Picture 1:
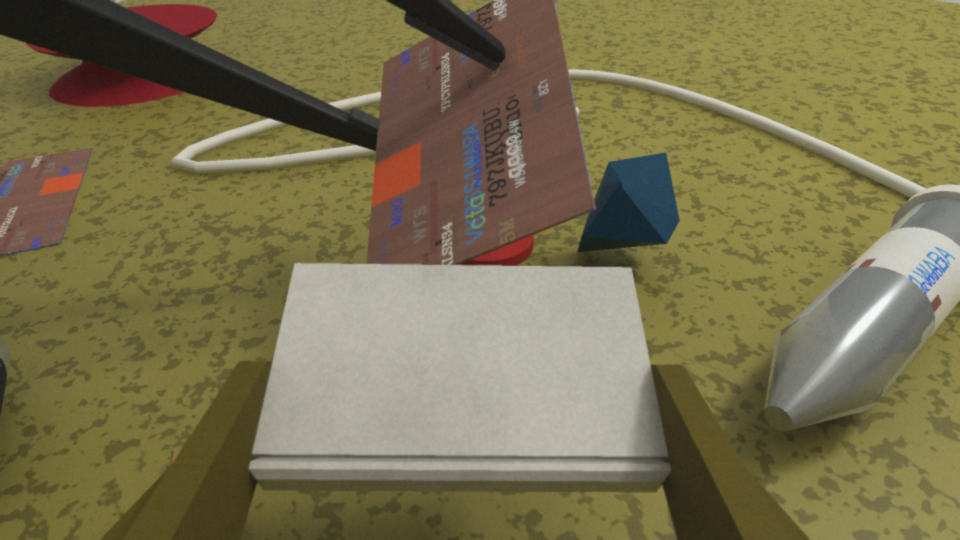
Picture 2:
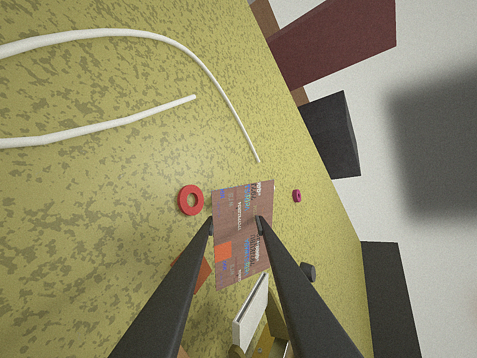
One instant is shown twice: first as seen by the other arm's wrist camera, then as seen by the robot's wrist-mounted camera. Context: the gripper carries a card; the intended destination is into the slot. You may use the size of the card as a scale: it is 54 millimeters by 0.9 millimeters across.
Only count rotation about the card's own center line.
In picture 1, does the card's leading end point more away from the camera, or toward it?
Toward

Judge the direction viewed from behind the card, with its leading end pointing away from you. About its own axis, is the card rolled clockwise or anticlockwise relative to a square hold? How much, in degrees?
Anticlockwise, 28 degrees

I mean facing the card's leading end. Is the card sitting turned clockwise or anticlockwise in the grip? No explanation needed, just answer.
Clockwise
